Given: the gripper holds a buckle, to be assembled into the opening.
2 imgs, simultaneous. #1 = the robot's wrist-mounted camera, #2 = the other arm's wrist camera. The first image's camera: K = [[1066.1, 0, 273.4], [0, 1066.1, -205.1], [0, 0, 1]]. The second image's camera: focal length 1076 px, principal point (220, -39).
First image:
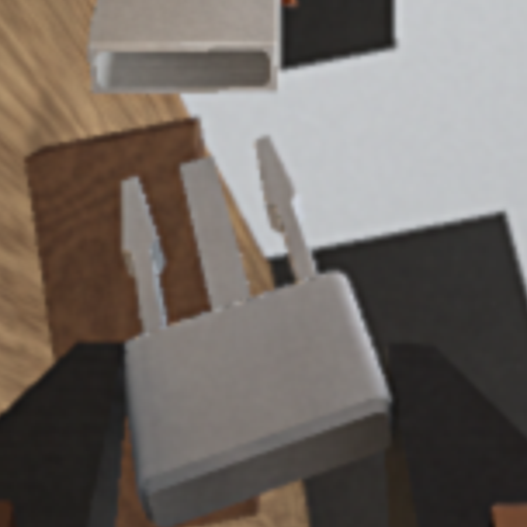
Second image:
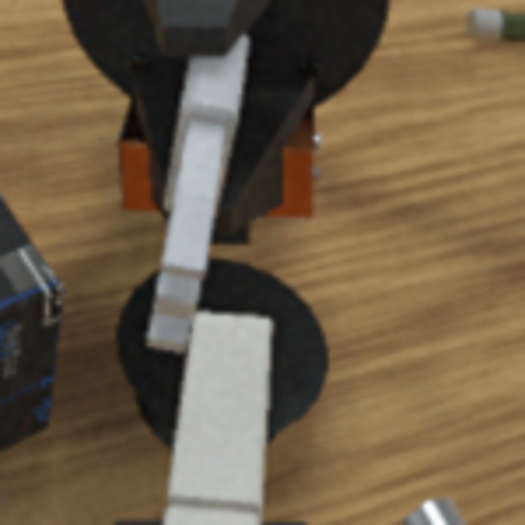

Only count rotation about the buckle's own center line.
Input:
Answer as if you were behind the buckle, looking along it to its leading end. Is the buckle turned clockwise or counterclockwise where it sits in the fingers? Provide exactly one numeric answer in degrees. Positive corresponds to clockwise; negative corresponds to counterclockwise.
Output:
-11

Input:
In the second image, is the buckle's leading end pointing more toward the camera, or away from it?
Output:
Toward

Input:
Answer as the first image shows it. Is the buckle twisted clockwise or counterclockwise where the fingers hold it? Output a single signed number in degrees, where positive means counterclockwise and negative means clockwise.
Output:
+11

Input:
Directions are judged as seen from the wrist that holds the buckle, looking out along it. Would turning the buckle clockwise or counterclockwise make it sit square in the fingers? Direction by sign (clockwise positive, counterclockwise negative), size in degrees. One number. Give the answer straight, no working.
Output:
+11
